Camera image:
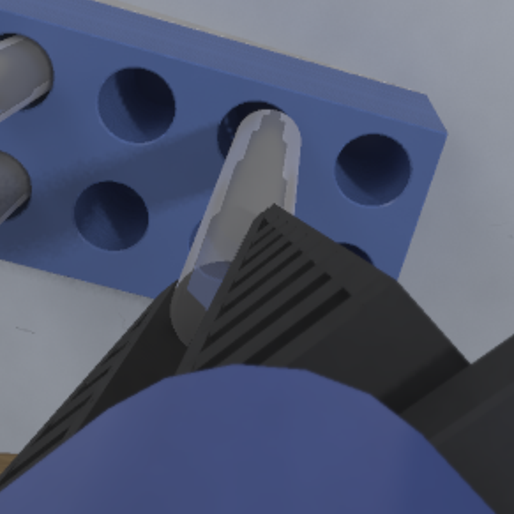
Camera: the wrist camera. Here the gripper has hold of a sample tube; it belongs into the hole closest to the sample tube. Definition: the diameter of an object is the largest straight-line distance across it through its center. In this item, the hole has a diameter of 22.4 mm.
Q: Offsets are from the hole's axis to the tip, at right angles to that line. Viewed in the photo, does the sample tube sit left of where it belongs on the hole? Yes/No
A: No

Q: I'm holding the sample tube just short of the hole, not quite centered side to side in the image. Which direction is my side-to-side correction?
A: Leftward.

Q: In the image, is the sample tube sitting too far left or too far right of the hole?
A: Right

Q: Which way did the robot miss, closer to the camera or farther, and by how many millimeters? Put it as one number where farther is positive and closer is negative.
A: -1 mm

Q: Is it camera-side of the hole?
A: Yes.

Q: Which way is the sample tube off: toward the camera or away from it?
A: Toward the camera, 1 mm.
